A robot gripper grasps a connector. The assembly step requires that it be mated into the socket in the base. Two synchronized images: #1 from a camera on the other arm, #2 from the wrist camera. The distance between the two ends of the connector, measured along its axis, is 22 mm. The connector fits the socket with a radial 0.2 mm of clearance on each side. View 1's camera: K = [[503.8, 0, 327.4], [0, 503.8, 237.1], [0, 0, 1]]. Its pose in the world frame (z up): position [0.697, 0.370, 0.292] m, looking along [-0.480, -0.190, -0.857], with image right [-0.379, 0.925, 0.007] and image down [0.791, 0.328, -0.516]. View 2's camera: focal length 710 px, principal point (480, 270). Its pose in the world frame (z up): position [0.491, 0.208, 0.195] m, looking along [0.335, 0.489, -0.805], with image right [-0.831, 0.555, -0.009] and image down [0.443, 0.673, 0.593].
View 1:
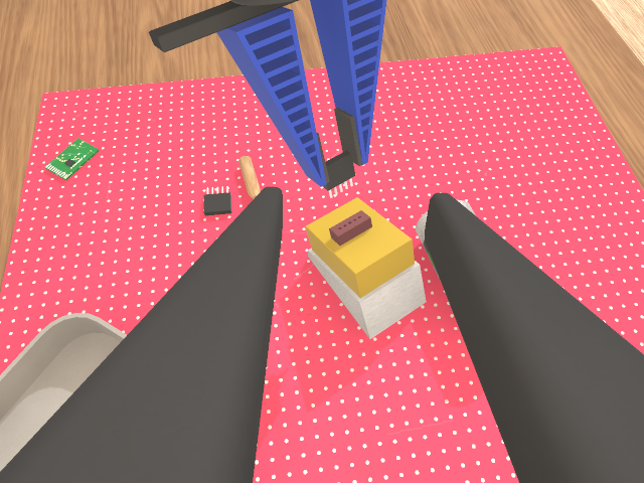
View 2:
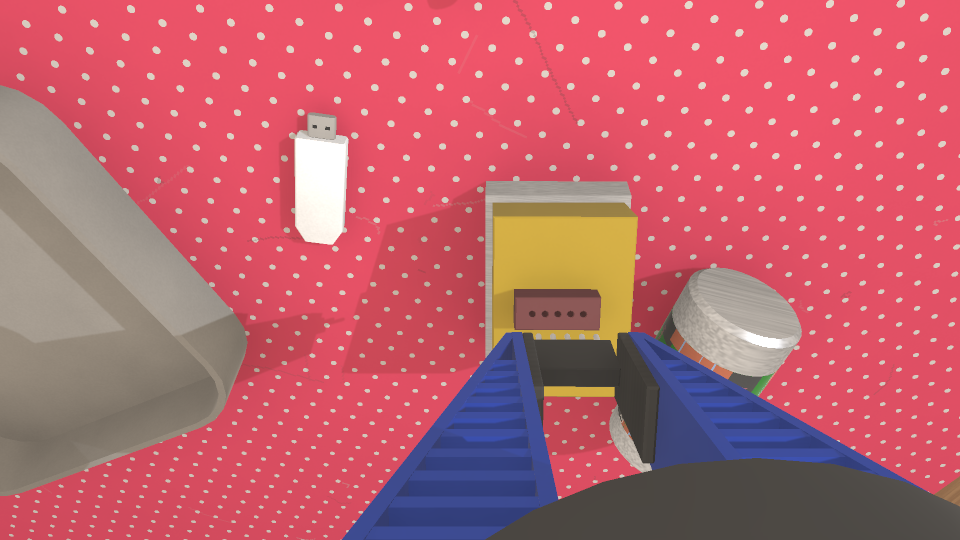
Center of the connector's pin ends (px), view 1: (341, 191)
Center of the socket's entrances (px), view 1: (349, 222)
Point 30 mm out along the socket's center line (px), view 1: (341, 181)
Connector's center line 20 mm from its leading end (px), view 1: (335, 162)
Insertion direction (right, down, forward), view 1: [0.18, 0.73, 0.66]
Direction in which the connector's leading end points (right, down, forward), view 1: [0.18, 0.70, 0.69]
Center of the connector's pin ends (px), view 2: (567, 336)
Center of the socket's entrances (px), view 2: (557, 314)
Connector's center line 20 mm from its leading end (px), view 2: (576, 373)
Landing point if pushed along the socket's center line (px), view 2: (558, 306)
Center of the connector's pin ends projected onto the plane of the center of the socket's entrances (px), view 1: (347, 220)
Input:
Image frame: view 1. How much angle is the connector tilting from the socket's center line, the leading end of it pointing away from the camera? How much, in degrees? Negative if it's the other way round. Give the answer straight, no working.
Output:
+2
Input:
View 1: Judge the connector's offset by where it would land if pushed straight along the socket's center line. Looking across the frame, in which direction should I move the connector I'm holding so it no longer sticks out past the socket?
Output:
To the right.
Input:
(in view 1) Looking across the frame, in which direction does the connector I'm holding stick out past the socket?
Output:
To the left.
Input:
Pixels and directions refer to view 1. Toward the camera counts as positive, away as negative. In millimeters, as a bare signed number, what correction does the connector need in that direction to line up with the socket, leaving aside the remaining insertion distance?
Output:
2
